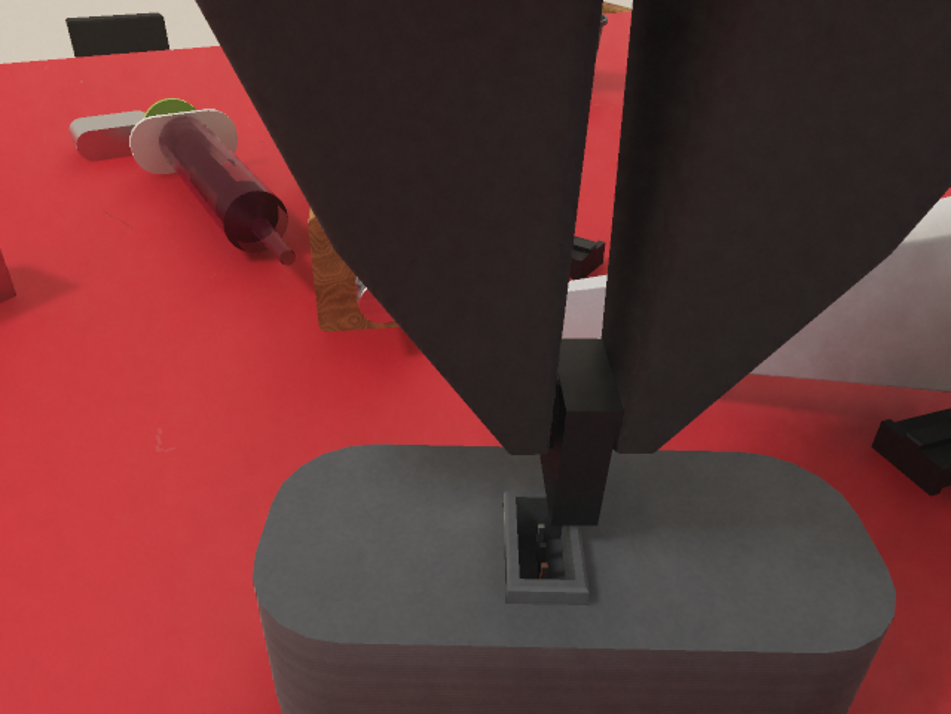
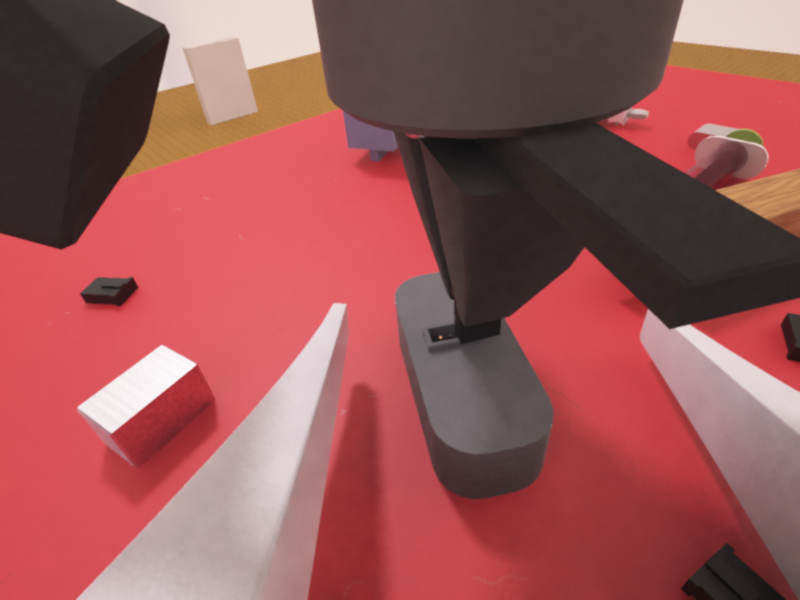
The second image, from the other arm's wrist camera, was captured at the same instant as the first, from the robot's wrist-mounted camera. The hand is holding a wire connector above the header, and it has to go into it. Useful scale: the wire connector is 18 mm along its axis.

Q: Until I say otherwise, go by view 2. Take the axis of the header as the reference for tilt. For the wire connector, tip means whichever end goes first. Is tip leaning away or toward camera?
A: away
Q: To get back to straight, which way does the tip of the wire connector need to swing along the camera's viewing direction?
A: Toward the camera
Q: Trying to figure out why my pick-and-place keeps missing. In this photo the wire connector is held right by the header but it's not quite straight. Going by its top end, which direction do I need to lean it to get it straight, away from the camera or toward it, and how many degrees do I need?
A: Away from the camera, 2°
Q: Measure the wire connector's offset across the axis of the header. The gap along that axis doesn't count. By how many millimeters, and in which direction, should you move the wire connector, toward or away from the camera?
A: 1.0 mm away from the camera
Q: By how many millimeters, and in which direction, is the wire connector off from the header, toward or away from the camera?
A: 1.0 mm toward the camera
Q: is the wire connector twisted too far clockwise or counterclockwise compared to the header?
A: counterclockwise
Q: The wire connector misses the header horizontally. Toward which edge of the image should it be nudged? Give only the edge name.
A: left
